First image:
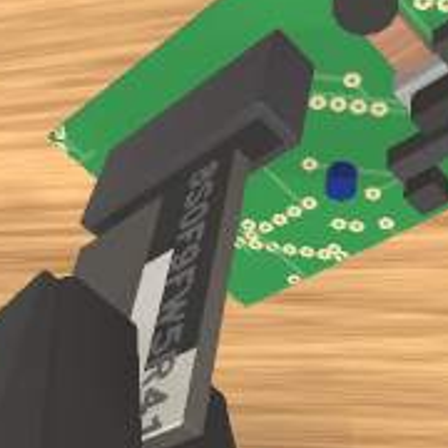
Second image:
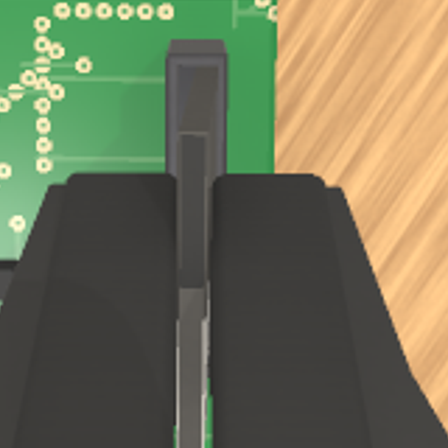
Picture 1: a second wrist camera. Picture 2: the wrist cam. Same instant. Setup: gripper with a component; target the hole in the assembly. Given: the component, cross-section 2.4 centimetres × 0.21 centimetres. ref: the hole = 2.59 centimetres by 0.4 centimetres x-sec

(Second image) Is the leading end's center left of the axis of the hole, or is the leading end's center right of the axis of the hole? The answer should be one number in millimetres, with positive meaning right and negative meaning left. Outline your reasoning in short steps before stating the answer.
Leading end at [206, 182], hole at [195, 187]
Gap along the axis ≈ 3.1 mm
Pushed straight in, it lands at [205, 174]
Its miss has a component of 10.3 px right
Scale that way ≈ 9.51 px/mm
Offset = 10.3 / 9.51 = 1.1 mm
Final answer: 1.1

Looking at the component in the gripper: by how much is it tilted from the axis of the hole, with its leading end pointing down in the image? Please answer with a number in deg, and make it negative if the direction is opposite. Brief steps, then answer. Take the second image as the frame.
Leading end at [206, 182]
30 mm back along its center line: [192, 287]
If it were straight, that would be at [208, 282]
The difference has a component of 4.5 px down in the image
At about 13.12 px/mm, that's 4.5 / 13.12 = 0.3 mm
Its rear end leans asin(0.3 / 30) = 1° that way, so its leading end points up in the image
Final answer: -1

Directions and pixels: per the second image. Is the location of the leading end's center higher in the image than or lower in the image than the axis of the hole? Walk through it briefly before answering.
Leading end at [206, 182], hole at [195, 187]
Gap along the axis ≈ 3.1 mm
Pushed straight in, it lands at [205, 174]
Its miss has a component of 12.2 px up in the image
Scale that way ≈ 9.26 px/mm
Offset = 12.2 / 9.26 = 1.3 mm
Final answer: Higher

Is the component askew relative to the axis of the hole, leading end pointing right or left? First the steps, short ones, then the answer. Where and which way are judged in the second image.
Leading end at [206, 182]
30 mm back along its center line: [192, 287]
If it were straight, that would be at [208, 282]
The difference has a component of 16.1 px left
At about 13.7 px/mm, that's 16.1 / 13.7 = 1.2 mm
Its rear end leans asin(1.2 / 30) = 2° that way, so its leading end points right
Final answer: Right

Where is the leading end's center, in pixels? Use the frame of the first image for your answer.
[159, 206]

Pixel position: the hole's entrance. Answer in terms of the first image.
[180, 188]

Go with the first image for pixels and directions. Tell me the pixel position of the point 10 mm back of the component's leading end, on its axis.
[141, 275]

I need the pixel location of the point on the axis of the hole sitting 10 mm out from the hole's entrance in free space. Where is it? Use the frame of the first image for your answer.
[161, 252]

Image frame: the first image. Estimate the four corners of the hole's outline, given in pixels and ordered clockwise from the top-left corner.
[91, 226], [258, 116], [285, 142], [116, 247]

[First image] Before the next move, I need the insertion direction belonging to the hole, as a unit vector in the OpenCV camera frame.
[0.24, -0.69, 0.68]

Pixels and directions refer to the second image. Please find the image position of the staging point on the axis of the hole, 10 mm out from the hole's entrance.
[195, 213]

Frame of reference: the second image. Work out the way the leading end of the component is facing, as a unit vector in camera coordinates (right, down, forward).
[0.02, -0.17, 0.99]

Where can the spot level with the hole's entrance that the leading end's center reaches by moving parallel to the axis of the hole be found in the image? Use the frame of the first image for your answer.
[165, 187]
